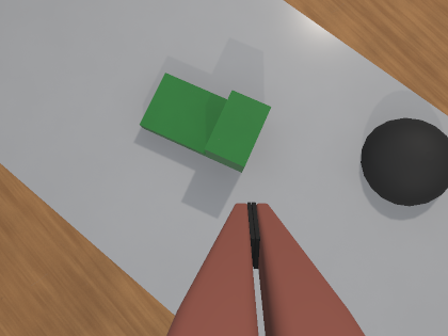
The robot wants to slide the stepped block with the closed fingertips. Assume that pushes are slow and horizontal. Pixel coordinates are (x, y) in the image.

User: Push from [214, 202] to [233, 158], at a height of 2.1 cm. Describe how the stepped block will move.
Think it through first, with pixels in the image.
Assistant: In the image, it goes mostly up.
The center of mass is at [216, 126].
The push's line passes right of the center of mass.
Pushing up, right of the center of mass, turns it counterclockwise.
Answer: It slides, and turns counterclockwise by about 10° (seen from above).
